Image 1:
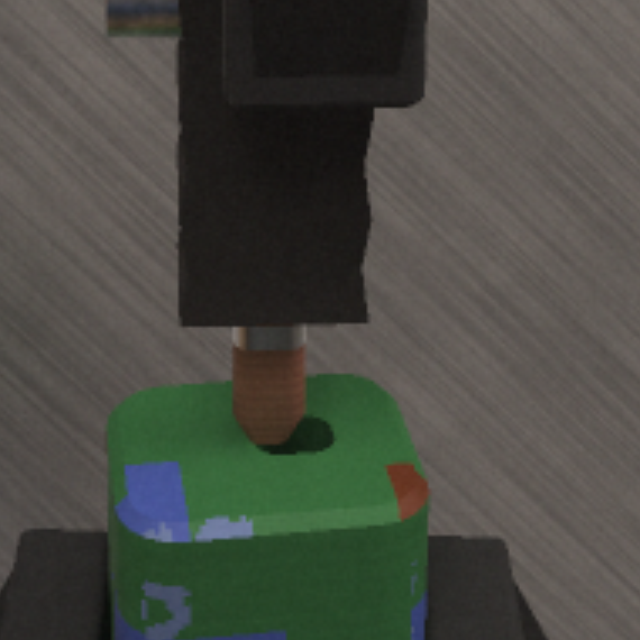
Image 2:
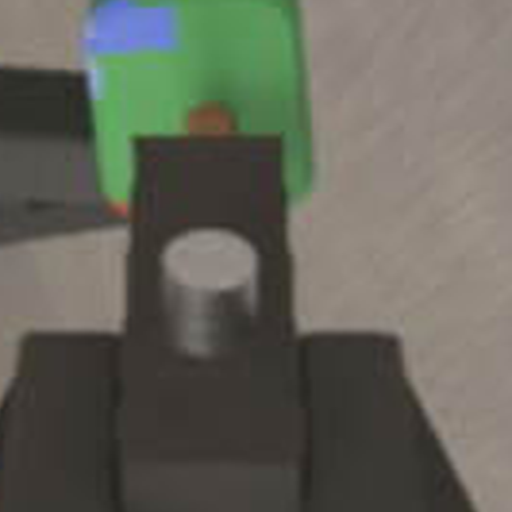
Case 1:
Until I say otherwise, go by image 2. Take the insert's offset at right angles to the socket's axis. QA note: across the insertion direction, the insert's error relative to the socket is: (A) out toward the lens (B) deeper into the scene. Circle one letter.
A
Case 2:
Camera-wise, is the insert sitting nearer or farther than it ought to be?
nearer
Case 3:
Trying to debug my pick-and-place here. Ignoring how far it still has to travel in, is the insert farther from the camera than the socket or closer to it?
Closer
